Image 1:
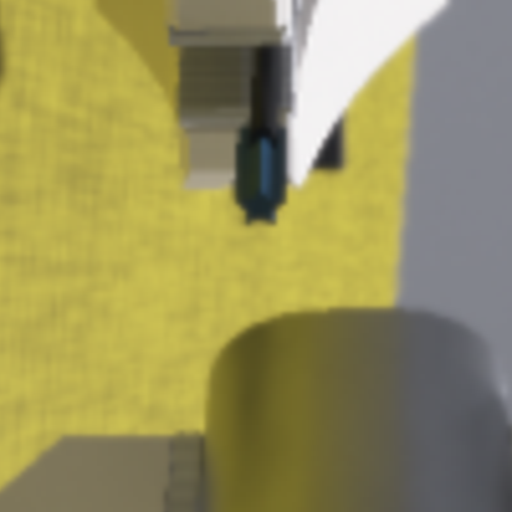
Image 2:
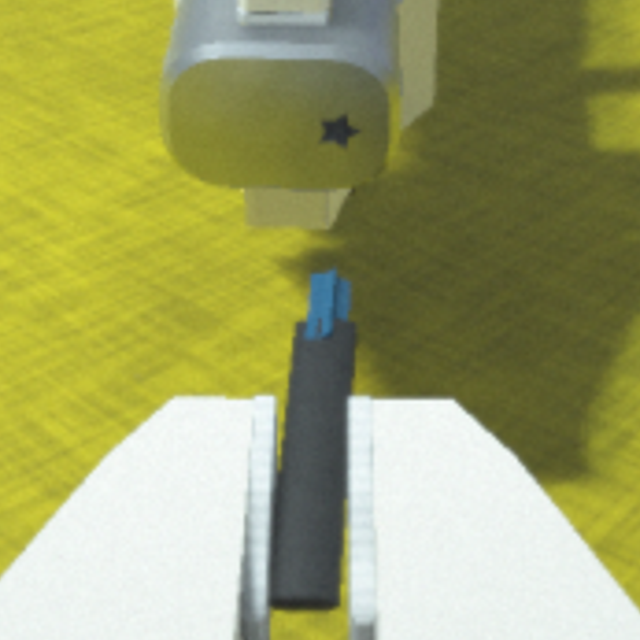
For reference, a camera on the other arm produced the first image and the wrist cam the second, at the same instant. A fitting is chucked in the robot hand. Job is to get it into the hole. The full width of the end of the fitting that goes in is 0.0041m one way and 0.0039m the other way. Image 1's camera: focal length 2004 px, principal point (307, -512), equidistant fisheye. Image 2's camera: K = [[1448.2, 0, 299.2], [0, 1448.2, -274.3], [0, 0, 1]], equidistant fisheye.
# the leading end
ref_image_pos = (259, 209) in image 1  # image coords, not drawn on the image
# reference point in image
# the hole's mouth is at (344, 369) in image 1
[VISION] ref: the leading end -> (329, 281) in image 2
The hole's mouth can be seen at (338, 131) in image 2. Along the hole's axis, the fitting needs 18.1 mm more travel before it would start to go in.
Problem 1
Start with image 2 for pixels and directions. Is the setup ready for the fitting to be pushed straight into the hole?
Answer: No. Turn the fitting 3° clockwise, as seen from its back end. Shift the fitting 6.4 mm to the near side. Then push it straight in.
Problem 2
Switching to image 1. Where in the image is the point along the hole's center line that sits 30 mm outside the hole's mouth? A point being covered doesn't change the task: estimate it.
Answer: (344, 109)
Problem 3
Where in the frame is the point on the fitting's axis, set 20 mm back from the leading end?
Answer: (267, 63)
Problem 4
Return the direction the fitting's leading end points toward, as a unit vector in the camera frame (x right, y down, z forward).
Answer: [-0.01, 0.31, -0.95]
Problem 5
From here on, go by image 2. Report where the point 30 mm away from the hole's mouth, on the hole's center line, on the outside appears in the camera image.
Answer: (331, 314)
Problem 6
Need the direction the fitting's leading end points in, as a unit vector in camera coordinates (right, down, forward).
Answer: [0.07, -0.35, 0.94]
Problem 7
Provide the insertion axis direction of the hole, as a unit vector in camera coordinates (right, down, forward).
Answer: [0.04, -0.34, 0.94]
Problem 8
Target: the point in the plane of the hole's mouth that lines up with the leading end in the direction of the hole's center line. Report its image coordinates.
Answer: (333, 176)
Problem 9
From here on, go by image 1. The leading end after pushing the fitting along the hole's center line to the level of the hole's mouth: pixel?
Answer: (251, 375)
